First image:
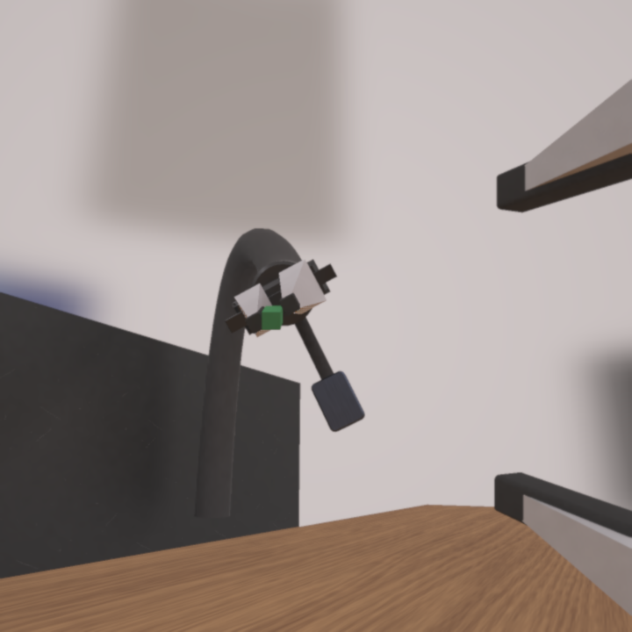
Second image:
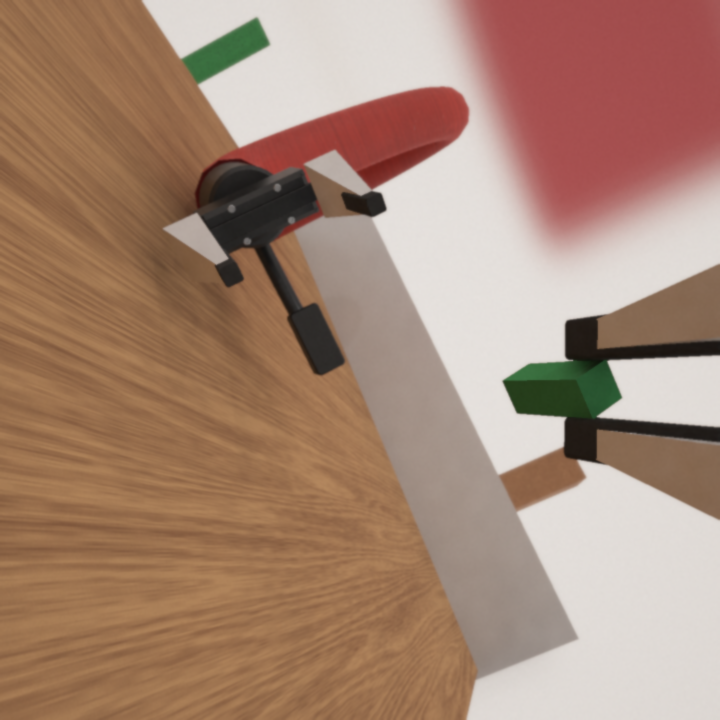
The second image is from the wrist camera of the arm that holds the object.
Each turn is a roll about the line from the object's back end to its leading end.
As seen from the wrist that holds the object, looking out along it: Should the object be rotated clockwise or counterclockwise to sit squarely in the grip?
Clockwise
